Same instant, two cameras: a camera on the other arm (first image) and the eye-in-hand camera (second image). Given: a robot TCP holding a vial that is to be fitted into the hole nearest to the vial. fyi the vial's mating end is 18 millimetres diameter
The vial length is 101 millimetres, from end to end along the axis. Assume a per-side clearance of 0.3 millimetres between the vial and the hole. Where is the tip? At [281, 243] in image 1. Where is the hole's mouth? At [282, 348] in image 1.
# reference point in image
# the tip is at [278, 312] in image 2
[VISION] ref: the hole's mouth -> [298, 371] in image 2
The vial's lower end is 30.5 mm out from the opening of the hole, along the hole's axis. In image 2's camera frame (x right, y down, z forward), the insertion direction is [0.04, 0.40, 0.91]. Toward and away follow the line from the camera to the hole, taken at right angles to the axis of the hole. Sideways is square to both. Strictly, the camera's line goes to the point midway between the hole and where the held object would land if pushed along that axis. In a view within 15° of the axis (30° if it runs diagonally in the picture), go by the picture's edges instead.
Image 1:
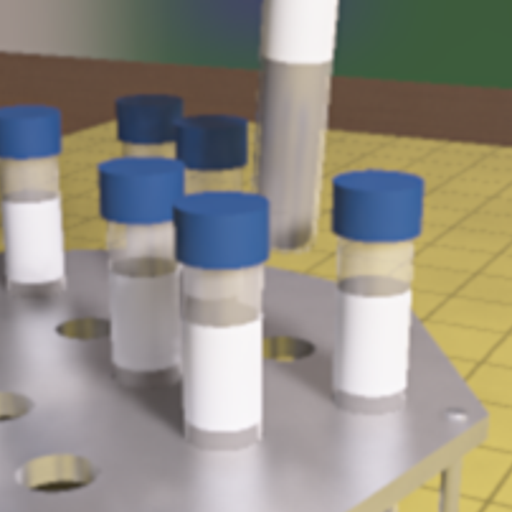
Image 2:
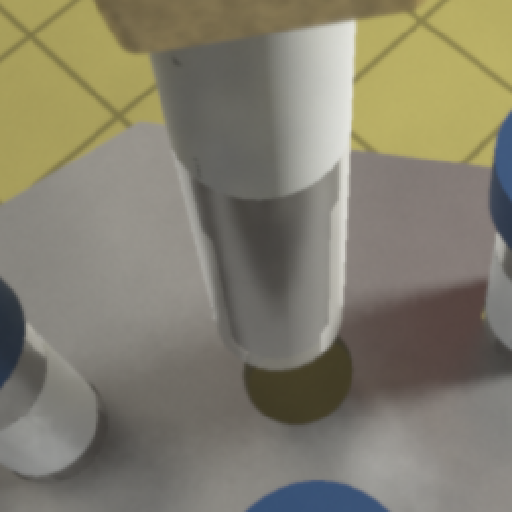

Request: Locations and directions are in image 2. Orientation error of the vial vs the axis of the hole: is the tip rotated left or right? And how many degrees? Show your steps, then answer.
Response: Tip at [278, 312]
50 mm back along its center line: [259, 118]
If it were straight, that would be at [213, 131]
The difference has a component of 47.7 px right
At about 10.2 px/mm, that's 47.7 / 10.2 = 4.7 mm
Its tail end leans asin(4.7 / 50) = 5° that way, so its tip points left
Final answer: left, 5 degrees
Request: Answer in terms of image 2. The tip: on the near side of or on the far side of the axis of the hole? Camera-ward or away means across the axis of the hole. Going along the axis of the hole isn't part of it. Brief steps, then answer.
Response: Image 2: tip at [278, 312], hole at [298, 371]
Image 1: tip at [281, 243], hole at [282, 348]
Let g be the gap along the axis, d the offset away from image 2's camera, and s the offset to the right in image 2
s ≈ 0.3 mm
In image 2 it looks 8.8 mm out along the axis: 0.32 g + 0.95 d = 8.8
In image 1 it looks 28.1 mm out along the axis: 0.93 g + 0.23 d - 0.28 s = 28.1
Solving: g = 30.6 mm, d = -1.0 mm
Final answer: near side
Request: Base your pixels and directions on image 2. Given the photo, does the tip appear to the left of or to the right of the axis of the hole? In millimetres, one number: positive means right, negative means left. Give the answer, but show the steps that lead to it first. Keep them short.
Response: Tip at [278, 312], hole at [298, 371]
Gap along the axis ≈ 30.5 mm
Pushed straight in, it lands at [301, 376]
Its miss has a component of 1.6 px right
Scale that way ≈ 5.96 px/mm
Offset = 1.6 / 5.96 = 0.3 mm
Final answer: 0.3
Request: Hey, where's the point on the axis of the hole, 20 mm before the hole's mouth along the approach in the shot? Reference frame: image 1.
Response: [283, 279]
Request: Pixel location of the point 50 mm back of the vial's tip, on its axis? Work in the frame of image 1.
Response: [296, 54]
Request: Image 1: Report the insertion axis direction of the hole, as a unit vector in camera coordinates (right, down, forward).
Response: [0.01, 0.92, 0.40]
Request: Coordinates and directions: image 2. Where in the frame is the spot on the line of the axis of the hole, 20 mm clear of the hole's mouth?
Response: [283, 331]
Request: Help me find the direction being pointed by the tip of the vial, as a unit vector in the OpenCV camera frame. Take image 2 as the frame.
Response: [-0.05, 0.43, 0.90]
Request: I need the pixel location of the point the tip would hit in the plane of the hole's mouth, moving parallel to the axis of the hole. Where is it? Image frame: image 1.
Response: [280, 349]
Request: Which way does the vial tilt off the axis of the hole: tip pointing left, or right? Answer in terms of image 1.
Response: left
